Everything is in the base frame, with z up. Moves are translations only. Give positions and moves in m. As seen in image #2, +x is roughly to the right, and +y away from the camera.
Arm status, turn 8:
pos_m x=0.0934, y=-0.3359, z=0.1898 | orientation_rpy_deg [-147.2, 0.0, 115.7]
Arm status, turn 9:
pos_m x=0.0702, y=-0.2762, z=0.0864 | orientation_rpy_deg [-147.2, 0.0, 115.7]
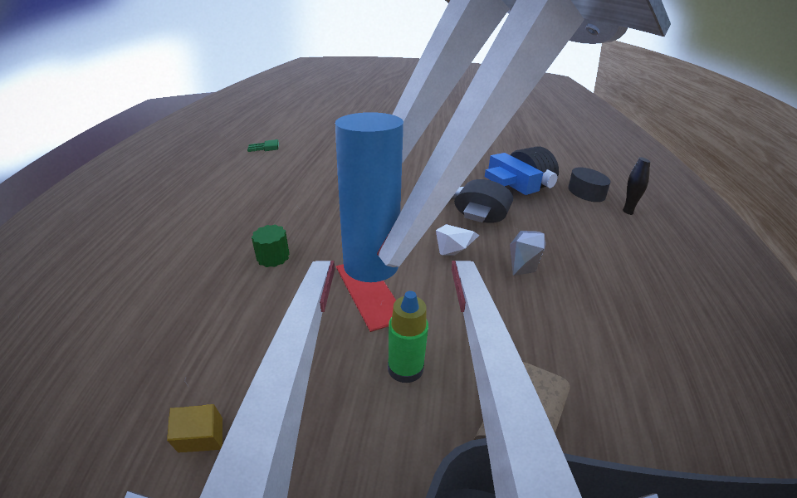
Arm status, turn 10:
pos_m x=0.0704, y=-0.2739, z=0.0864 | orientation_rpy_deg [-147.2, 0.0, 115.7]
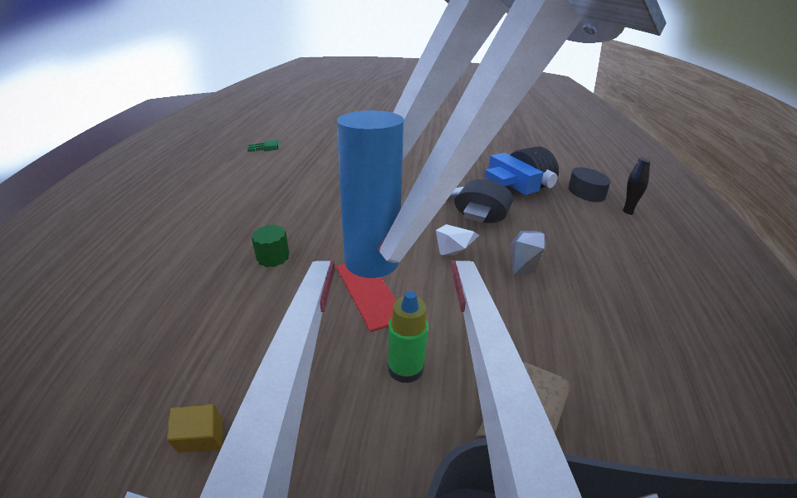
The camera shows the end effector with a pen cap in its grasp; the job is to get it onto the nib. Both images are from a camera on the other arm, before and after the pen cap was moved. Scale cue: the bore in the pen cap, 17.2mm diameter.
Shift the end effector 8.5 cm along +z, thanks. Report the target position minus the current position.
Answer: x=0.0000, y=0.0000, z=0.0850
